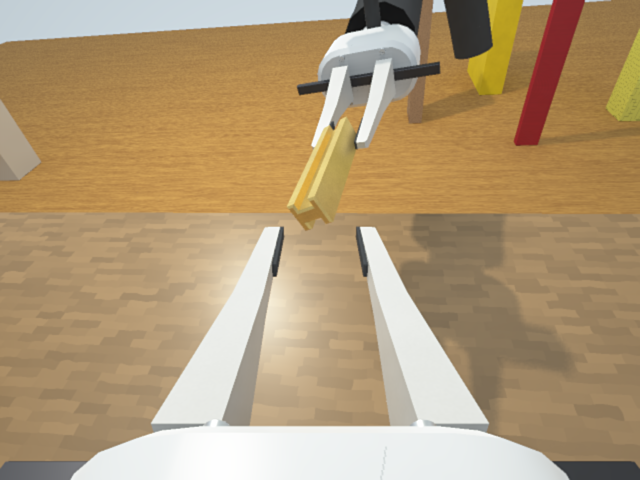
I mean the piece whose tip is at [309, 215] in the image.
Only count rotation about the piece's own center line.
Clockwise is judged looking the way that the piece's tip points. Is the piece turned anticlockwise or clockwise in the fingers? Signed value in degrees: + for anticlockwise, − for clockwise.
-19

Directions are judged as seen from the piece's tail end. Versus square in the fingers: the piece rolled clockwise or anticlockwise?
Clockwise

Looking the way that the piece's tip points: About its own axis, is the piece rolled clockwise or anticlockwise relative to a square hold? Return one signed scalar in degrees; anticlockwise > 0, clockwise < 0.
-19

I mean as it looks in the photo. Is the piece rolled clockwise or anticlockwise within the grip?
Anticlockwise
